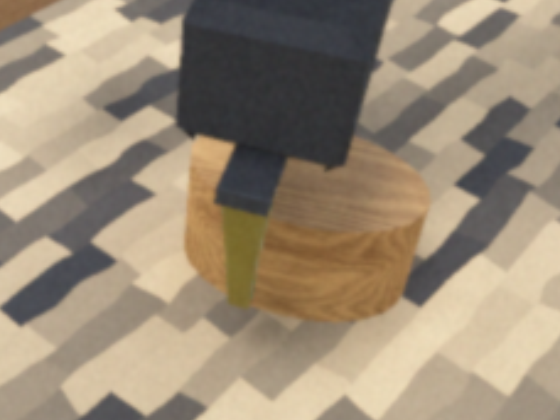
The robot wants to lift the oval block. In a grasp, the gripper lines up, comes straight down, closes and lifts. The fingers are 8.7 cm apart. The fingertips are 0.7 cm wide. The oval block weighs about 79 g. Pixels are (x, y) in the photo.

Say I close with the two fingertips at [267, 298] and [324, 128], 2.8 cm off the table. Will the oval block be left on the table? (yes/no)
no
